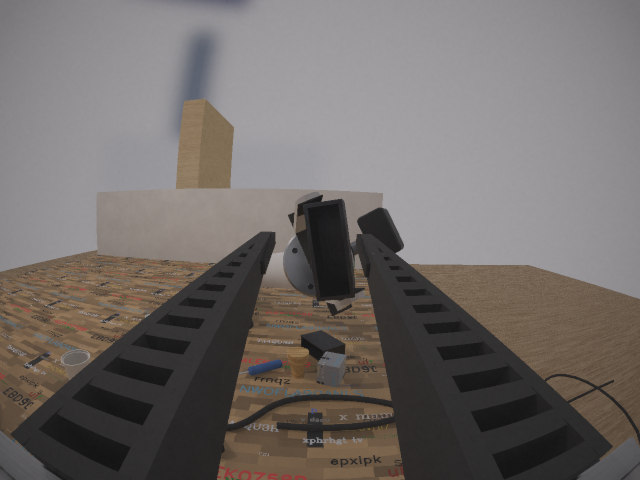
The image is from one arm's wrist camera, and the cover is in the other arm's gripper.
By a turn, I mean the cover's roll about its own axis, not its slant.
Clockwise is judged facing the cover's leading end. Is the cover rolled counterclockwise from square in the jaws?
no
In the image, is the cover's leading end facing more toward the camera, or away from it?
toward
